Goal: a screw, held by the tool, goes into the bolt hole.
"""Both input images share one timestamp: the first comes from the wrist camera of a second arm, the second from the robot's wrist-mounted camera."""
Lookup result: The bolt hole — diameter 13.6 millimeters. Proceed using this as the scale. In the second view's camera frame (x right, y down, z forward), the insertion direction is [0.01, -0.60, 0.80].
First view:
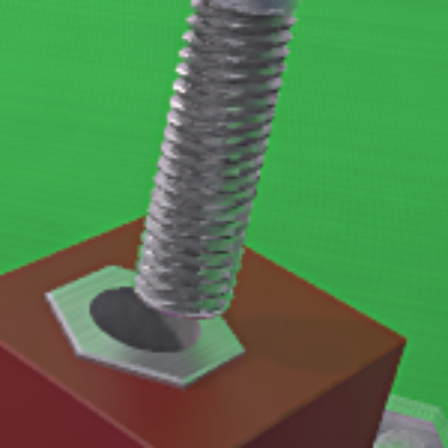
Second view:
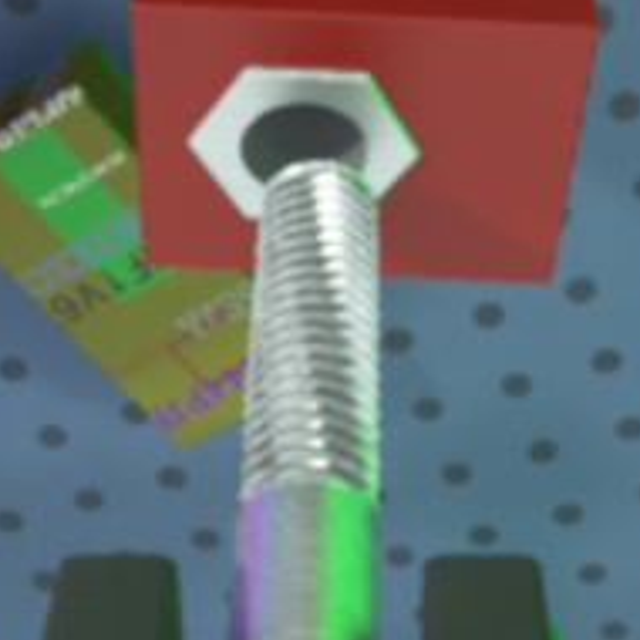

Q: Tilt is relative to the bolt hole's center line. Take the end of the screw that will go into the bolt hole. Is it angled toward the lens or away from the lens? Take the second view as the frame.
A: Away from the lens
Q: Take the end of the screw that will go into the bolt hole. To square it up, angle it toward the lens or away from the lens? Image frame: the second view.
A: Toward the lens
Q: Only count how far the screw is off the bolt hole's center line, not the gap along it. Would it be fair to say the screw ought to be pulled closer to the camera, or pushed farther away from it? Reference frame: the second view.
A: pulled
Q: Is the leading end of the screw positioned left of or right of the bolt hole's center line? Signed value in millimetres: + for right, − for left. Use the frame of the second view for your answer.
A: 1.9
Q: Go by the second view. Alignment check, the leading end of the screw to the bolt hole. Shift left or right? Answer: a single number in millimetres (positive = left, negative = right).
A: 1.9
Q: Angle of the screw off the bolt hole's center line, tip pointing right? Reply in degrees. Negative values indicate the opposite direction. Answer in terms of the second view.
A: 0
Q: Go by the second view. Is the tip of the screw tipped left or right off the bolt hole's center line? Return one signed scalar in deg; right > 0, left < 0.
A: 0
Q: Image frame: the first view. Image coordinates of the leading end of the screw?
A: (181, 295)
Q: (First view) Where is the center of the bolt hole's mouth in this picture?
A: (145, 318)
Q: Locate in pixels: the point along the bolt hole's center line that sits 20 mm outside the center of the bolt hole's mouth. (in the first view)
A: (182, 170)
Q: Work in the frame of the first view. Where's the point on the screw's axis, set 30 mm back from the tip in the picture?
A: (232, 59)
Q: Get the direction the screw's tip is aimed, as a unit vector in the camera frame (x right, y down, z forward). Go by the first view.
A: [-0.16, 0.94, 0.31]
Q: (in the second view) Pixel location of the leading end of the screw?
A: (319, 200)
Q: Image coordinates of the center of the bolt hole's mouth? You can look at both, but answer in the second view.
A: (304, 151)
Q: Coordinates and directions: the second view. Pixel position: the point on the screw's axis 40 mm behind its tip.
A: (307, 543)
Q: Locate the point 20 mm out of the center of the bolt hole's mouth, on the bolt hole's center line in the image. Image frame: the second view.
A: (294, 300)
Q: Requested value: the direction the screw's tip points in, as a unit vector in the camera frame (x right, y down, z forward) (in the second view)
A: [0.00, -0.57, 0.82]
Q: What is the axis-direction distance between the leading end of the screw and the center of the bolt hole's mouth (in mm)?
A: 4.3 mm
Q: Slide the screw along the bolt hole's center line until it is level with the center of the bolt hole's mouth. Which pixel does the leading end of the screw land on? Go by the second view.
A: (320, 171)
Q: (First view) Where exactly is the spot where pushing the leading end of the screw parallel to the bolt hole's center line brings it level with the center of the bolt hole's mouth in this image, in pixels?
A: (173, 325)
